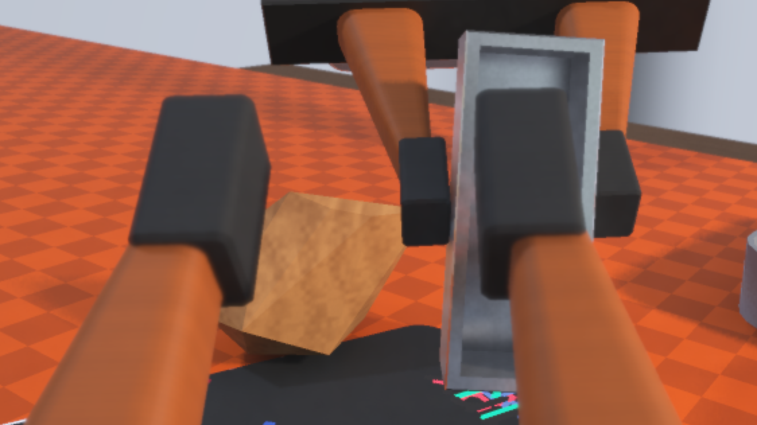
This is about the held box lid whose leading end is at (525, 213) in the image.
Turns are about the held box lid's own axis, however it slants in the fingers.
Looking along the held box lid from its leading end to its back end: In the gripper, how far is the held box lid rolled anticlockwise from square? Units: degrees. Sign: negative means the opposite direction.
-6
